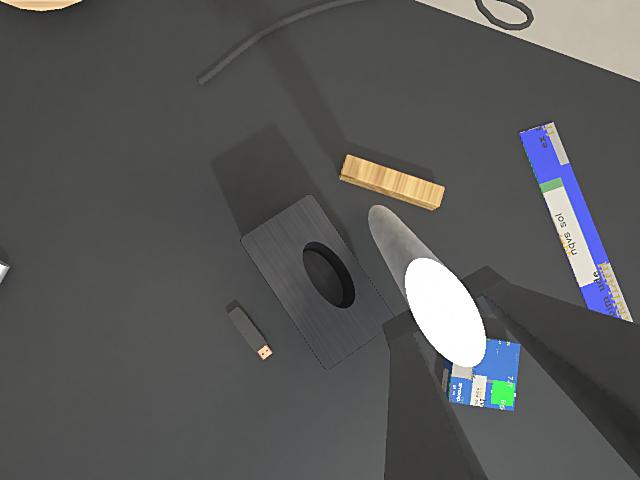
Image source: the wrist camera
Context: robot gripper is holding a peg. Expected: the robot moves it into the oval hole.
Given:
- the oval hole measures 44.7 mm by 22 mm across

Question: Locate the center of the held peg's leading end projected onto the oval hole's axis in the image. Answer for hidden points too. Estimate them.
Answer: (332, 273)
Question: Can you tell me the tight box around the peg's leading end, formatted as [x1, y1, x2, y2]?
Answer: [368, 204, 414, 268]
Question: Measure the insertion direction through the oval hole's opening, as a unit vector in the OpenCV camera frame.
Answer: [-0.08, 0.10, 0.99]
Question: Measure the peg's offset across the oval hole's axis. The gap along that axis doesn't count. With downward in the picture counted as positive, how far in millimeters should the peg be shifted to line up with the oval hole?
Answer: +20.0 mm
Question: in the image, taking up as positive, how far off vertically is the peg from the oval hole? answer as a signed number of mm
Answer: +20.0 mm
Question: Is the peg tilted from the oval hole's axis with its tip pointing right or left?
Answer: Right
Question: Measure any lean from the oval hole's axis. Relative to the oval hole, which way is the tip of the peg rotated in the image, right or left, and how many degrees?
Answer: Right, 4.4 degrees
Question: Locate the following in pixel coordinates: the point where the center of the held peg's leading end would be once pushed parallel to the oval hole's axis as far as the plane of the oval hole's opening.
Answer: (383, 241)
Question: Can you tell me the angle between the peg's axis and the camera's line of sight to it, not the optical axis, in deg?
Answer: 14.9
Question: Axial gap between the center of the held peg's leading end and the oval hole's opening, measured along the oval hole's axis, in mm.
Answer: Unclear from nearly end-on: about 1 to 29 mm. A side view would help.
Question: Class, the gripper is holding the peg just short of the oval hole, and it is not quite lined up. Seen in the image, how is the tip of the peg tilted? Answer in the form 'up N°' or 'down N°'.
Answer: up 19.3°
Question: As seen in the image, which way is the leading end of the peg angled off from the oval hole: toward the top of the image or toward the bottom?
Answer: top
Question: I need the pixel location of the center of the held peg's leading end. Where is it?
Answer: (391, 237)
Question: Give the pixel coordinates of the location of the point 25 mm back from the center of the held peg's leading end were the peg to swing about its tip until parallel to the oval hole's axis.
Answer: (403, 230)
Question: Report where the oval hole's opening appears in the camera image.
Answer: (328, 274)
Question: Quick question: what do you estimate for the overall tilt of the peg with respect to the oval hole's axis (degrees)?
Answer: 19.9
